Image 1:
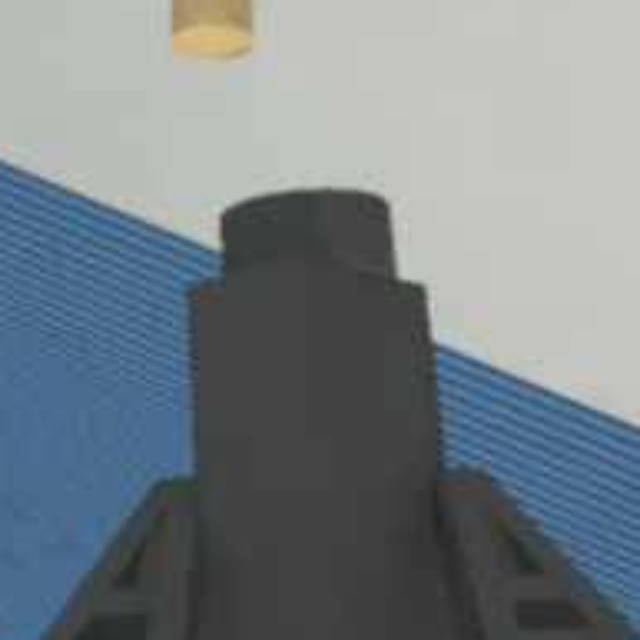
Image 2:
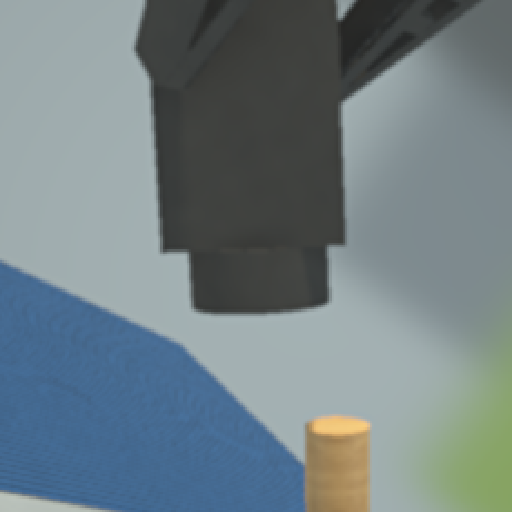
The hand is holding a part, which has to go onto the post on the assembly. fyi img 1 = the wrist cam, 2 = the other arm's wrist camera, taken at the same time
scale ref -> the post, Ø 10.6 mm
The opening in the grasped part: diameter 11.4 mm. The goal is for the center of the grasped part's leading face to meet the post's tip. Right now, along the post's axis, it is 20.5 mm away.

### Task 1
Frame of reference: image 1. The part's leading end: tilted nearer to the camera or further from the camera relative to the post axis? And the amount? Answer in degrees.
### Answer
1 deg nearer

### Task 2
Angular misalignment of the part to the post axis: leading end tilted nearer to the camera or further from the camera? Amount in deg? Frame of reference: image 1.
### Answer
1 deg nearer

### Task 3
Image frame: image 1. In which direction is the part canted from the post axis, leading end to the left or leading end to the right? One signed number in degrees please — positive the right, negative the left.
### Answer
-2

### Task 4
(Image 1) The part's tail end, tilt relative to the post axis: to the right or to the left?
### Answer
Right

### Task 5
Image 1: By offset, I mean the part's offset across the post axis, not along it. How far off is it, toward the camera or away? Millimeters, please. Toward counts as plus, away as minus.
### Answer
-7 mm

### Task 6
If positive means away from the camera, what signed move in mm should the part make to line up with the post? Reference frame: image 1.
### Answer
-7 mm

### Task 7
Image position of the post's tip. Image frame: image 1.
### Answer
(212, 43)

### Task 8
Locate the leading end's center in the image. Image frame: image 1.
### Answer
(304, 211)

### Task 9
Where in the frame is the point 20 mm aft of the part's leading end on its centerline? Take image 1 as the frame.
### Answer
(317, 373)

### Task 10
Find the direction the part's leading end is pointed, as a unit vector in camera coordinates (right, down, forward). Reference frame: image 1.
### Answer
[-0.07, -0.94, 0.33]

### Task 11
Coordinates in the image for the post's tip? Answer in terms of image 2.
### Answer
(337, 425)

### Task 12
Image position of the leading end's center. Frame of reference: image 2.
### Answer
(261, 305)

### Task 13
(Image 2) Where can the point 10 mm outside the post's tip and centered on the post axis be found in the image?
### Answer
(336, 365)

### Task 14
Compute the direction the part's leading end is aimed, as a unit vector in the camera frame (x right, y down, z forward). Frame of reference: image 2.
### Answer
[0.04, 0.99, 0.11]

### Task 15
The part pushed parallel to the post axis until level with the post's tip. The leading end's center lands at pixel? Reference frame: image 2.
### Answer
(263, 433)

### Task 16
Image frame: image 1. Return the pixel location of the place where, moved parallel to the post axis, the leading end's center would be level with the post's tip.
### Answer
(296, 61)

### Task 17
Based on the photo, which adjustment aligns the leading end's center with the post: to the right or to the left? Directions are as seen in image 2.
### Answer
Right

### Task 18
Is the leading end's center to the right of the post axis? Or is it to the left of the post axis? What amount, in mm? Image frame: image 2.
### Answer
12 mm left

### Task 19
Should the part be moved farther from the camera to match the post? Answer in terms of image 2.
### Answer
Yes

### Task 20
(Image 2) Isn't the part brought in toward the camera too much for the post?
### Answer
Yes
